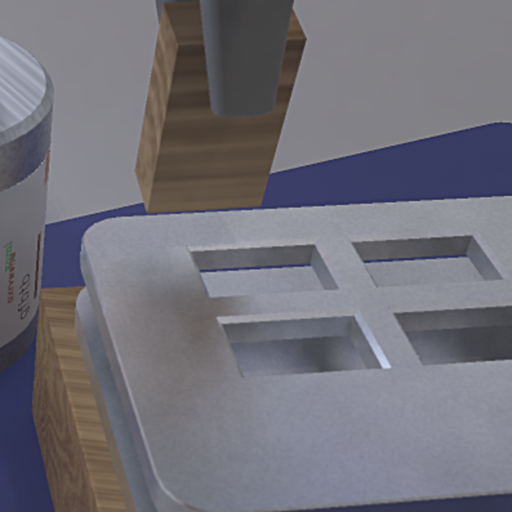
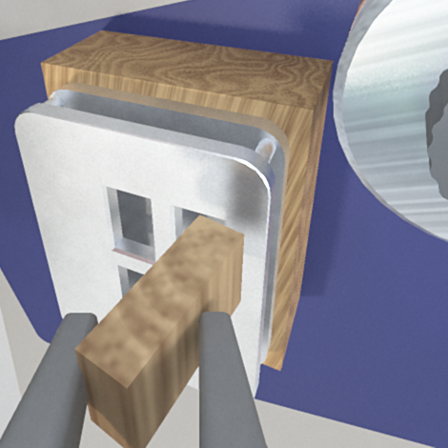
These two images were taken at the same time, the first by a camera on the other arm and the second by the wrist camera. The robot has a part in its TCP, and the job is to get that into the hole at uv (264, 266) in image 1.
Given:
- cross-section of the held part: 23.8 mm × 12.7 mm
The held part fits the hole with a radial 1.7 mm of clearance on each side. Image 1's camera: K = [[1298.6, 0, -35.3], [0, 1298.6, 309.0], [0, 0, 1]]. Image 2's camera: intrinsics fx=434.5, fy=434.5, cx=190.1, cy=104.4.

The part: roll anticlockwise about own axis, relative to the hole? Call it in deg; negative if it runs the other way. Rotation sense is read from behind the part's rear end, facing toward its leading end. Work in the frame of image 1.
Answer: 0
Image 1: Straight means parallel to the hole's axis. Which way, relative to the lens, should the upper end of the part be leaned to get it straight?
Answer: Away from the lens
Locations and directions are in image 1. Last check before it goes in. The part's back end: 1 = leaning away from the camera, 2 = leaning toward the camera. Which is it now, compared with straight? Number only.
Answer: 2
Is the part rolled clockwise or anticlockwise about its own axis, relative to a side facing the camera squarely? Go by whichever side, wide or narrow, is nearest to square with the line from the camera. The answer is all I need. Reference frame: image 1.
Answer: anticlockwise
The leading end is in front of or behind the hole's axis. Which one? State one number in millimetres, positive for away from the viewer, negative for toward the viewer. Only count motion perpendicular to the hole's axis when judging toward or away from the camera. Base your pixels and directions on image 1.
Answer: +6.3
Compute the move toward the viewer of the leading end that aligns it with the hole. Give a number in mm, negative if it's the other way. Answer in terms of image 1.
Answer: +6.3
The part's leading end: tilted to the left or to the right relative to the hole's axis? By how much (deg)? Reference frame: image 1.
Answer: left, 3°
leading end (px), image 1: (196, 188)
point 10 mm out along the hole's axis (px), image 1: (272, 227)
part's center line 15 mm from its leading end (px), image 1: (209, 133)
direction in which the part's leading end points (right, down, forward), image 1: [-0.03, 0.66, 0.75]
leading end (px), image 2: (220, 258)
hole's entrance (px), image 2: (197, 248)
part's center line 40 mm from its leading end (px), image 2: (115, 395)
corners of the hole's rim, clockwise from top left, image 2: (172, 207), (223, 222), (222, 287), (176, 271)
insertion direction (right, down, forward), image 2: [0.40, -0.44, 0.80]
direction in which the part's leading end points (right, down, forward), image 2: [0.56, -0.40, 0.73]
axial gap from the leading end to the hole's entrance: 12.3 mm
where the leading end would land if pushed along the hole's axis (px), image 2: (235, 227)
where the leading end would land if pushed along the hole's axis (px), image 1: (189, 236)
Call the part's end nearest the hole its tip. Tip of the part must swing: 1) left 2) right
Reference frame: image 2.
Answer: 1
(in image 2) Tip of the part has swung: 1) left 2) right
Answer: 2
